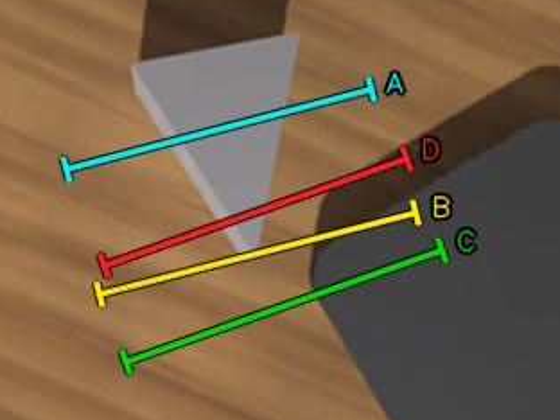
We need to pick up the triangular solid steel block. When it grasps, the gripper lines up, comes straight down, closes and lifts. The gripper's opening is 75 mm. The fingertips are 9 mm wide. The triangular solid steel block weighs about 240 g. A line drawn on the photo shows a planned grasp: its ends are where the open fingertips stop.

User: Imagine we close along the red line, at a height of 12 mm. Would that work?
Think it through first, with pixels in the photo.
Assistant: Open fingertips: (104, 265) and (406, 158)
Way in: clear.
The fingers overlap it by 26 mm from their tips.
Width at the pads: 10 mm
Once gripped, the pads press on it about 20° from head-on.
Weight: about 240 g
Center of mass: (223, 128), 20 mm horizontally from the middle of where it's gripped
The pads can hold that.
Answer: Yes
